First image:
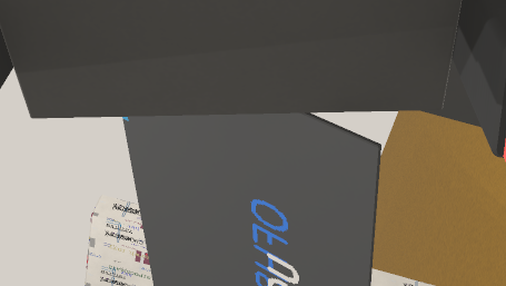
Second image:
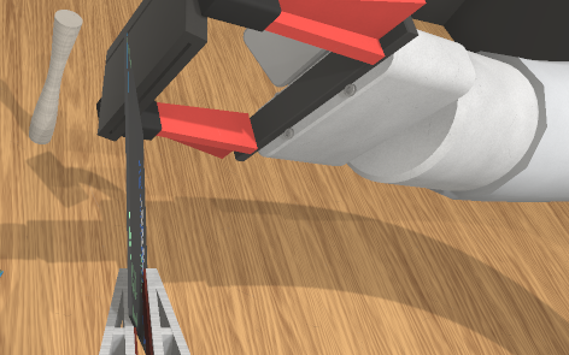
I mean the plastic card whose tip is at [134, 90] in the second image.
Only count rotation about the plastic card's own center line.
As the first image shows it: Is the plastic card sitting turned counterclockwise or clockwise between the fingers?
Clockwise
